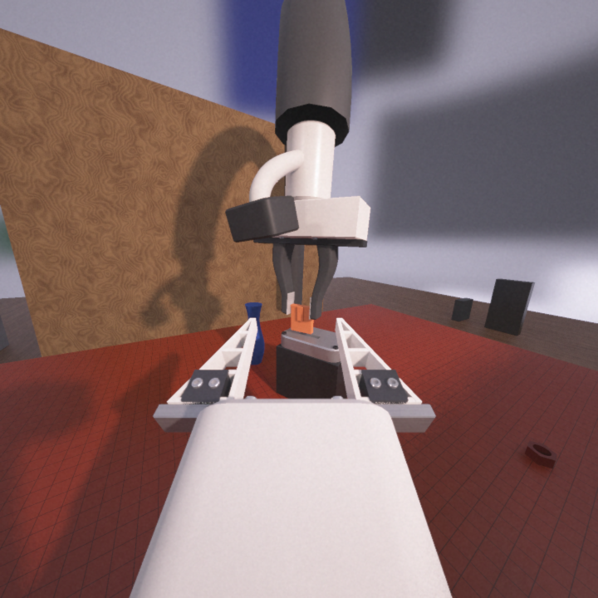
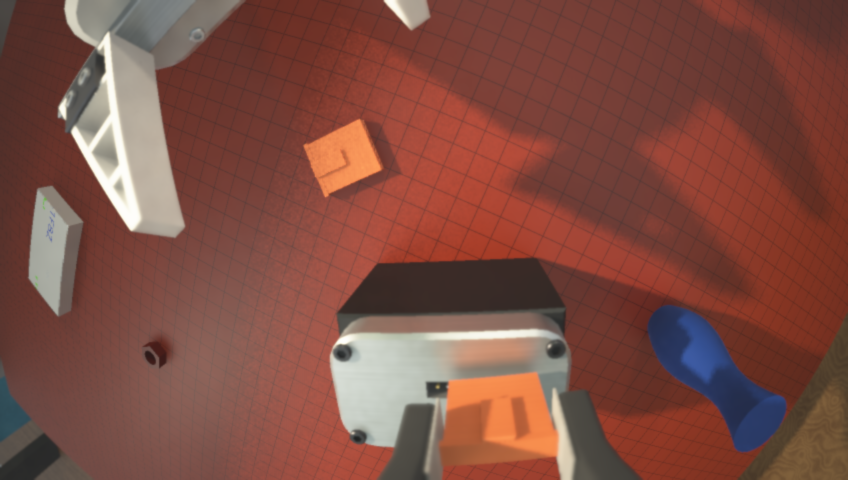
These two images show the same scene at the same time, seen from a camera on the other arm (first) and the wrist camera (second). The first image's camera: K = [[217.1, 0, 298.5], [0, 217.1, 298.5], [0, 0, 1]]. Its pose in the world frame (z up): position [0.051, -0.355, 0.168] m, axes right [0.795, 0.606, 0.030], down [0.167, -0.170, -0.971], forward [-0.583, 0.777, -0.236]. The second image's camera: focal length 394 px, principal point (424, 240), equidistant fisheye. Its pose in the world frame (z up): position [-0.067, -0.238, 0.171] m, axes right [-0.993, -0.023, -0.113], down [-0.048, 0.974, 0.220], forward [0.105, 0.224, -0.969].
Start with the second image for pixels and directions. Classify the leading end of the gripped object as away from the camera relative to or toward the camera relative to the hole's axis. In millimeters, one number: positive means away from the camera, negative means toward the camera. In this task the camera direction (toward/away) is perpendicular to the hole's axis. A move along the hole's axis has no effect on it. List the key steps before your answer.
The second image: leading end at (493, 384), hole at (468, 389)
The first image: leading end at (301, 331), hole at (309, 335)
Let g be the gap along the axis, d the offset away from the second image's camera, and s the offset to the right in the second image
s ≈ 7.2 mm
In the second image it looks -1.4 mm out along the axis: 0.57 g + 0.82 d - 0.04 s = -1.4
In the first image it looks 3.7 mm out along the axis: 0.92 g + 0.35 d + 0.18 s = 3.7
Solving: g = 4.3 mm, d = -4.3 mm
Final answer: -4.3
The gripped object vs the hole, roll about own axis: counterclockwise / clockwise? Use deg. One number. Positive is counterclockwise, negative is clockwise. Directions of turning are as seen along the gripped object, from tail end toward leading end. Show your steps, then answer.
Across its leading end, its midline runs from (450, 388) to (536, 380)
Matched to the hole, that would run from (450, 386) to (536, 382)
So it's rolled about 4° counterclockwise
Final answer: 4
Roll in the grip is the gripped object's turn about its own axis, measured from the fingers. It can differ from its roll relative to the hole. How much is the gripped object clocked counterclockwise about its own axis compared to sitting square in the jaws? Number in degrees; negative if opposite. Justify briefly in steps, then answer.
Across its leading end, its midline runs from (450, 388) to (536, 380)
Square in the fingers, that would run from (450, 388) to (536, 380)
So it's rolled about 0°
Final answer: 0
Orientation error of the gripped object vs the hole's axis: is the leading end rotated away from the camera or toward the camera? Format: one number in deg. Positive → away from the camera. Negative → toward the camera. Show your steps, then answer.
Leading end at (493, 384)
20 mm back along its center line: (497, 428)
If it were straight, that would be at (496, 431)
The difference has a component of 2.2 px toward the camera
At about 3.18 px/mm, that's 2.2 / 3.18 = 0.7 mm
Its tail end leans asin(0.7 / 20) = 2° that way, so its leading end points away from the camera
Final answer: 2
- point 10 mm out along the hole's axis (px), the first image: (309, 326)
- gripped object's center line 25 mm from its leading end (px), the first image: (302, 309)
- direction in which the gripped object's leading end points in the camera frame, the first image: [0.00, 0.97, 0.26]
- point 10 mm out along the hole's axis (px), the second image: (467, 410)
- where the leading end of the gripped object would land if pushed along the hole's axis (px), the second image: (492, 376)
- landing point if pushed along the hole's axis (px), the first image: (301, 334)
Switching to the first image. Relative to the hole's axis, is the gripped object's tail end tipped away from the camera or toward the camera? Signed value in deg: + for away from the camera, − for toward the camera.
-2
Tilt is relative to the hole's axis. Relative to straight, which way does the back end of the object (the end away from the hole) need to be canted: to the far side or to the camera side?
Far side
